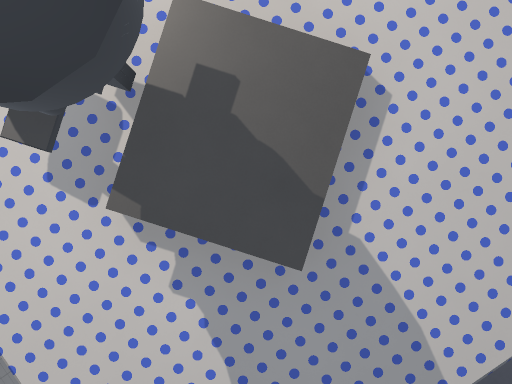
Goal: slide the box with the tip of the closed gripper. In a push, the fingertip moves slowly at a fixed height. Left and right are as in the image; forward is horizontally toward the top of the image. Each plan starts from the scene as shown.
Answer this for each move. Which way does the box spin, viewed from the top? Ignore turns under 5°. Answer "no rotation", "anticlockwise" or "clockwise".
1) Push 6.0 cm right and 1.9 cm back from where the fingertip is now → clockwise
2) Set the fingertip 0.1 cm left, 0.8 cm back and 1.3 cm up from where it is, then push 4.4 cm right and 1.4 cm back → no rotation
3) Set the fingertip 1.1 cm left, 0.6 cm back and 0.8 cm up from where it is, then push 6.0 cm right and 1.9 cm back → no rotation
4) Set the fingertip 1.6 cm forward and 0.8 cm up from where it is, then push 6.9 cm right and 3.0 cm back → clockwise
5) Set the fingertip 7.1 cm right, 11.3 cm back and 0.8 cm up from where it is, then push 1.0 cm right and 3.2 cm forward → anticlockwise
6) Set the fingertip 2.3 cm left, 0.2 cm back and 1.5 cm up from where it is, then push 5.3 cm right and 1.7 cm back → no rotation
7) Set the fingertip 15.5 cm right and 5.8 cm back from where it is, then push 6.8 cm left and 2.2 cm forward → no rotation
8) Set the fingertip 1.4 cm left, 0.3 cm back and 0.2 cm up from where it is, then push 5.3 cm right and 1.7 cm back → no rotation
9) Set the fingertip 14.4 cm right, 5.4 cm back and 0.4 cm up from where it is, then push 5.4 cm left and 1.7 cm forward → no rotation
